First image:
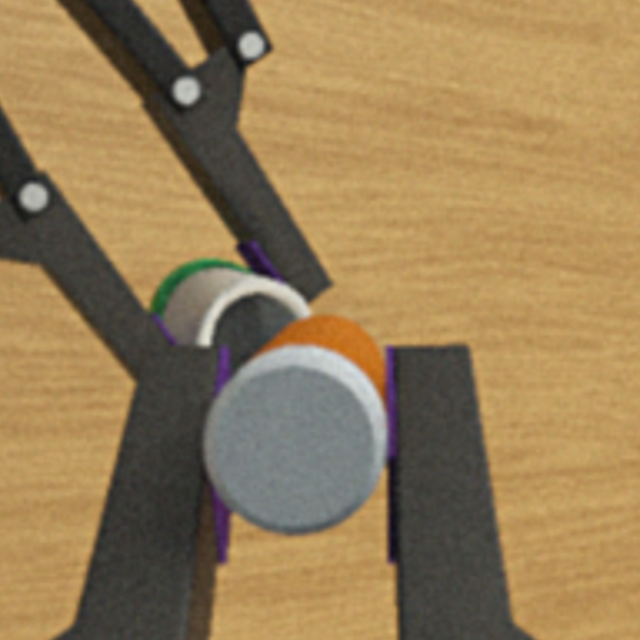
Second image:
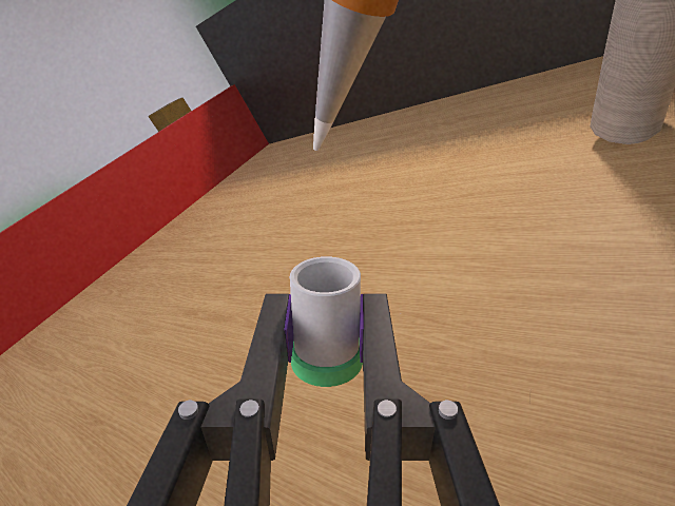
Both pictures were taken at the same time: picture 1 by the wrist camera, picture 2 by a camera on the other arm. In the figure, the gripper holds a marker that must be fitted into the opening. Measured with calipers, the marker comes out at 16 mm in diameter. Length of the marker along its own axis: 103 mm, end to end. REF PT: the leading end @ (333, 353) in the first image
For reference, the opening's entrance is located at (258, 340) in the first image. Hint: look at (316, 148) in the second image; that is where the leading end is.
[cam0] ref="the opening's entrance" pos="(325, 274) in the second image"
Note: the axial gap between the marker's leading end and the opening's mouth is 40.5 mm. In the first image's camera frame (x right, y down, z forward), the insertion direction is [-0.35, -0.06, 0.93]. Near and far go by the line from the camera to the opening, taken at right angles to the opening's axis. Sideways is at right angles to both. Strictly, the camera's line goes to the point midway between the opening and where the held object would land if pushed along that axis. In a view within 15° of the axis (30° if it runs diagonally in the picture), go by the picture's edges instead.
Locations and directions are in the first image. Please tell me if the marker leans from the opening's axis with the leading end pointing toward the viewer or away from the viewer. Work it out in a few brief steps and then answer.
Leading end at (333, 353)
50 mm back along its center line: (319, 385)
If it were straight, that would be at (467, 403)
The difference has a component of 132.8 px toward the viewer
At about 7.49 px/mm, that's 132.8 / 7.49 = 17.7 mm
Its back end leans asin(17.7 / 50) = 21° that way, so its leading end points away from the viewer
Answer: Away
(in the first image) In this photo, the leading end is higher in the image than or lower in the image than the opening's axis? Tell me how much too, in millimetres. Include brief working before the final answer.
Leading end at (333, 353), opening at (258, 340)
Gap along the axis ≈ 40.5 mm
Pushed straight in, it lands at (258, 324)
Its miss has a component of 14.8 px toward the top of the picture
Scale that way ≈ 5.62 px/mm
Offset = 14.8 / 5.62 = 2.6 mm
Answer: 2.6 mm higher
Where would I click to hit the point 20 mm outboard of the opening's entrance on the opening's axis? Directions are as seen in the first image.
(292, 354)
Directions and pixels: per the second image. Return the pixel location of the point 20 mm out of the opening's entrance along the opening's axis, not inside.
(324, 215)
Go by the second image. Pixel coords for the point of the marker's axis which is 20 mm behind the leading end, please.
(335, 77)
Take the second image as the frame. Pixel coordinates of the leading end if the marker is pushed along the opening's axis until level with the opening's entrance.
(319, 278)
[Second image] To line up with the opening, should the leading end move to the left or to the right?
Right
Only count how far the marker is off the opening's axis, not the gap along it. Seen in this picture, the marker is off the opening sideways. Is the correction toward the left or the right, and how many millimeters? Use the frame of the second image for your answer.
Toward the right, 1.7 mm
